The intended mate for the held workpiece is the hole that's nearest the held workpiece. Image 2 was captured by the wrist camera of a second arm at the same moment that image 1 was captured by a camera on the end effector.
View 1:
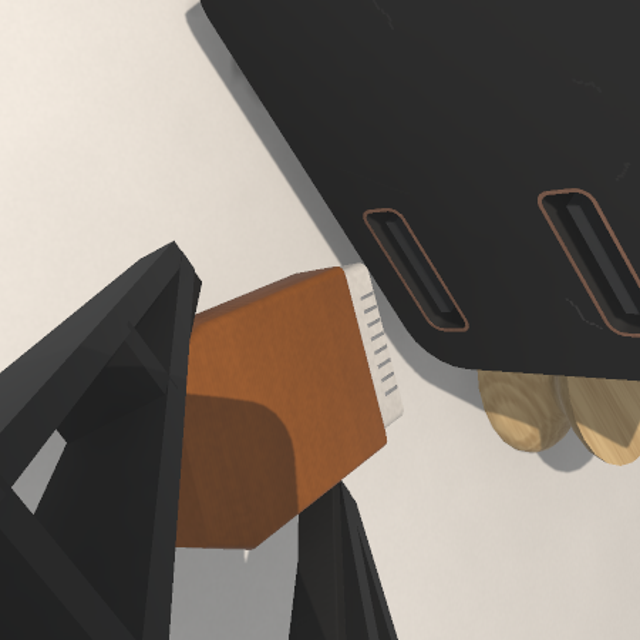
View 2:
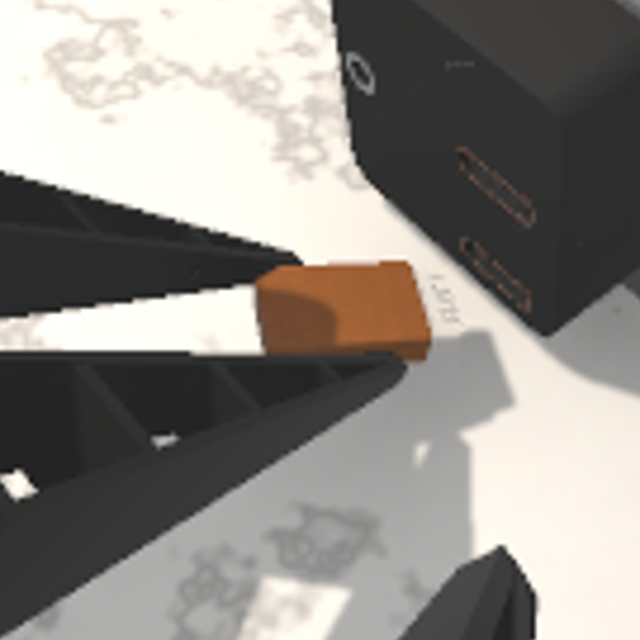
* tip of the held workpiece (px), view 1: (367, 340)
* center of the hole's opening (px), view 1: (416, 271)
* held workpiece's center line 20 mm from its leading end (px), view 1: (290, 385)
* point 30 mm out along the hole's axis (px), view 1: (306, 420)
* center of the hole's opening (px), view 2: (496, 274)
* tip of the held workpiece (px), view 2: (450, 308)
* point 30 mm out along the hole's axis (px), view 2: (397, 344)
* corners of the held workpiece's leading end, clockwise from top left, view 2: (441, 264), (464, 335), (459, 353), (436, 282)
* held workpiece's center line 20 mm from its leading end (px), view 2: (366, 313)
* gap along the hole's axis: 14.5 mm
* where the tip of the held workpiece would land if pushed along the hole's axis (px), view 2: (497, 274)
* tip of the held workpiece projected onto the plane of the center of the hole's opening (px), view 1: (417, 273)

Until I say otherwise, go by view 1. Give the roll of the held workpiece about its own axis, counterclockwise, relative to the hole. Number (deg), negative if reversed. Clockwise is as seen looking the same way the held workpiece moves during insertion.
0.0

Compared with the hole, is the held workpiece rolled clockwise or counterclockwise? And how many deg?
0.0°

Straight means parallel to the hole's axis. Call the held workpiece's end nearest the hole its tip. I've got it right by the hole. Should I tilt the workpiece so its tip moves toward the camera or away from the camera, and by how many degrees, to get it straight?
Tip toward the camera, 27.9°

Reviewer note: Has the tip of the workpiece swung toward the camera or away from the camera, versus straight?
The tip has swung 27.9° away from the camera.

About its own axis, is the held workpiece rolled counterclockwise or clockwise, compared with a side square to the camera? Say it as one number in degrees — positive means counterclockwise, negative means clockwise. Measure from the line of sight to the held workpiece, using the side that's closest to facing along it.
-18.7

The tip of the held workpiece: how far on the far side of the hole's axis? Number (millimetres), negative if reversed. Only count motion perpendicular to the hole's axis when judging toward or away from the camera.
0.2

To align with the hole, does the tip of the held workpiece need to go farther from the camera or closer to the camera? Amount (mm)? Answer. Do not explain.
0.2 mm closer

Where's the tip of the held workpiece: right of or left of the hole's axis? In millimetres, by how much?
0.3 mm right

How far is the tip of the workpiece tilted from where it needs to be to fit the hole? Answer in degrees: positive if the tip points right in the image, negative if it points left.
+12.8°
